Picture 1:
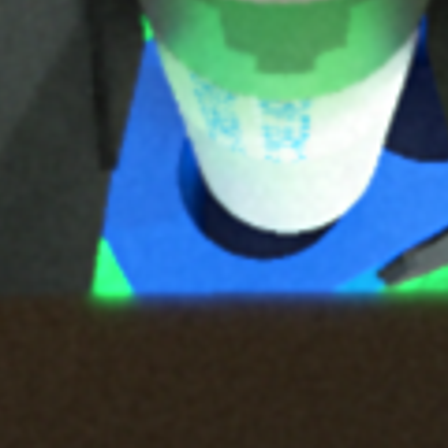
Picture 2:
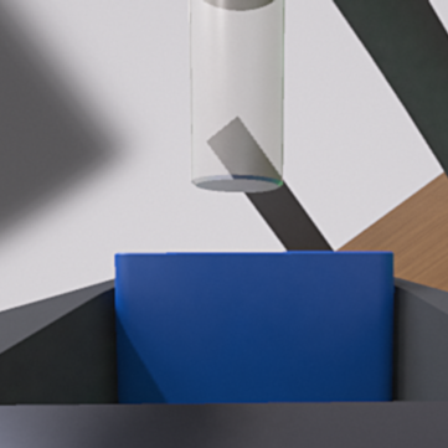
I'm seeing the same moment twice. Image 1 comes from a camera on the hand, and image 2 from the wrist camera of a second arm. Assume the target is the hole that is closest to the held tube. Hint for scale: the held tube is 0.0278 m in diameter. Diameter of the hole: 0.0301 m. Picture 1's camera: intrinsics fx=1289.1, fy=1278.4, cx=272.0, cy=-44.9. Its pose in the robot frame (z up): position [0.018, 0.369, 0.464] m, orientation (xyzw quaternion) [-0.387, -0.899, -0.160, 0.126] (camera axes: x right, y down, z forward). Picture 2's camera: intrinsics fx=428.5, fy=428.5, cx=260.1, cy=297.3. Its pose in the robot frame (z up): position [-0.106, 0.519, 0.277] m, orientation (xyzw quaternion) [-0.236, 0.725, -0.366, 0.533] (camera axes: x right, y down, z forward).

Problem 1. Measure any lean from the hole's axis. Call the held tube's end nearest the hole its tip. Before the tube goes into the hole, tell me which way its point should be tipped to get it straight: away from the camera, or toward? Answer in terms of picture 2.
Toward

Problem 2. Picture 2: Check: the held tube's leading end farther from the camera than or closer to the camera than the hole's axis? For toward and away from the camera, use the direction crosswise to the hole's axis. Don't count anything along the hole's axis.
Closer

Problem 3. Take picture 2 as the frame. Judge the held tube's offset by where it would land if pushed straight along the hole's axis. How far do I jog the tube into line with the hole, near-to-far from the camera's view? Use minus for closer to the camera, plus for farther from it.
+4.4 mm
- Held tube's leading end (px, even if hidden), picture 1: [287, 142]
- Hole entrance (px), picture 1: [264, 171]
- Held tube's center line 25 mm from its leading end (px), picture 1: [286, 105]
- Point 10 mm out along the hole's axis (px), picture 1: [262, 162]
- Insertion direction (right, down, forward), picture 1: [0.04, 0.32, 0.95]
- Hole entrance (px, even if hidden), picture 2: [242, 258]
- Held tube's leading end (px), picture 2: [237, 186]
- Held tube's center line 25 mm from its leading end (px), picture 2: [237, 100]
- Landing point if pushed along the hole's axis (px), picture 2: [237, 258]
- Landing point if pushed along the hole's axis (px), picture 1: [290, 164]

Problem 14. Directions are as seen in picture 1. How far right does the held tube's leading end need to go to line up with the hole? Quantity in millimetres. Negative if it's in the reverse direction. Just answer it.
-4.4
